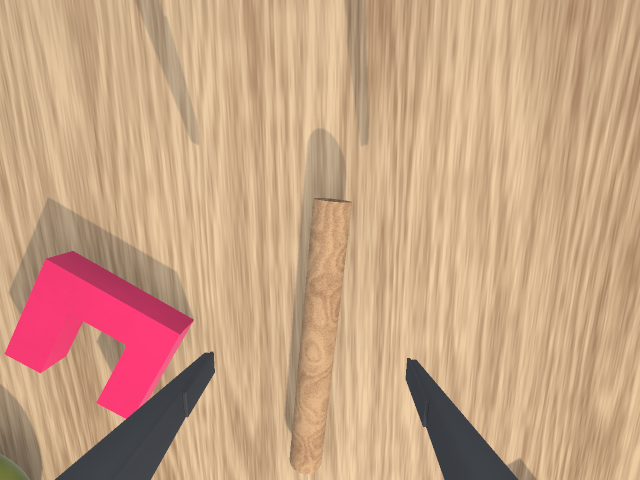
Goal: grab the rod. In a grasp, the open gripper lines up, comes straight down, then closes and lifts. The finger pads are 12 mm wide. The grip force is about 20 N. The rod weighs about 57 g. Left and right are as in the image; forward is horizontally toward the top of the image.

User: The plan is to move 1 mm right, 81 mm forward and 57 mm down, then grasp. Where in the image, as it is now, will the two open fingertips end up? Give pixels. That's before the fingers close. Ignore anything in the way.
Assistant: (240, 197) and (393, 200)

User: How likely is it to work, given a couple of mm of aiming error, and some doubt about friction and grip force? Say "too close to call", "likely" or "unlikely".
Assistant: likely

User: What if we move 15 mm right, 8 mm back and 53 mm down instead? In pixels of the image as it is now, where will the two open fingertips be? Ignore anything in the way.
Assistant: (265, 326) and (408, 331)

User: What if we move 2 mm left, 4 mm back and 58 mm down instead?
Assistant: (243, 317) and (383, 321)
